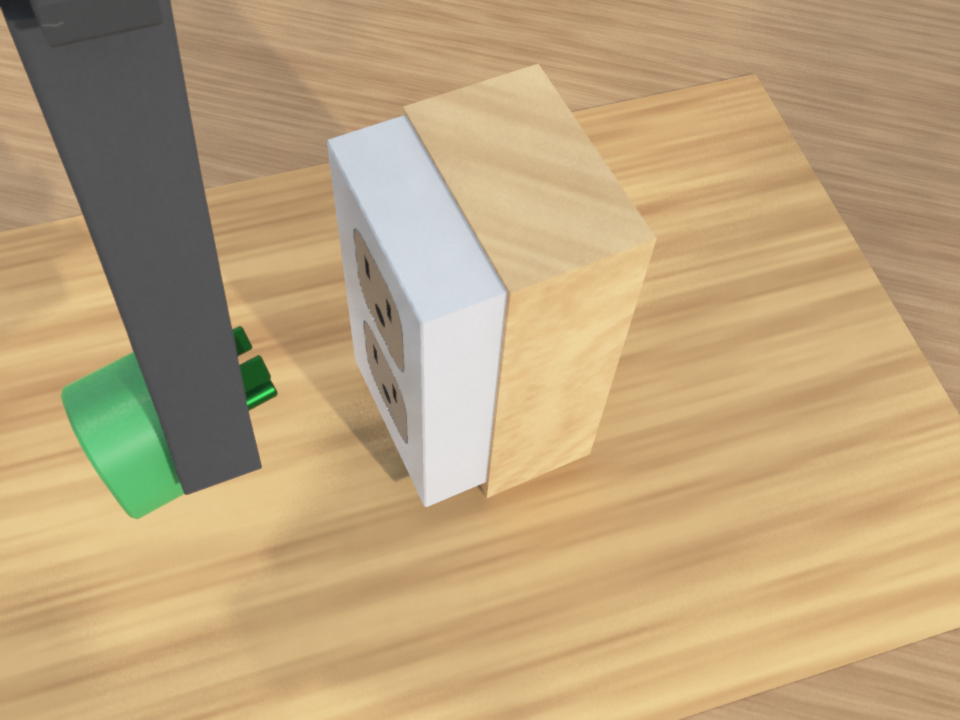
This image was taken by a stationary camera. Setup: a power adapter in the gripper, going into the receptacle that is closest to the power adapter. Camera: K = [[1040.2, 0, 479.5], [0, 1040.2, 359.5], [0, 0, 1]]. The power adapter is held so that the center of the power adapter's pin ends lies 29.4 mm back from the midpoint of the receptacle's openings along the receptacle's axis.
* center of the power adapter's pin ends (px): (264, 367)
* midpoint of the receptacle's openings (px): (378, 301)
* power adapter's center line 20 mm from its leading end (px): (183, 410)
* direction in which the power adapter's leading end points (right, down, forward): [0.85, -0.47, 0.23]
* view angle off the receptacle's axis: 80.0 deg
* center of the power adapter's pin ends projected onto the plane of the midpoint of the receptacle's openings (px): (386, 322)
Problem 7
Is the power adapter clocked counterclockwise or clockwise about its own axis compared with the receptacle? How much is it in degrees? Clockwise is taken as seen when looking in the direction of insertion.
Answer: 21.9 deg counterclockwise
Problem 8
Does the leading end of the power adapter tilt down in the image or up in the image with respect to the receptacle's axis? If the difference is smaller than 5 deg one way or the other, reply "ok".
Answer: up
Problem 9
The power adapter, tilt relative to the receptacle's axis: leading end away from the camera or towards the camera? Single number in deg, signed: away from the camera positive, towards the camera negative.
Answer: -0.2
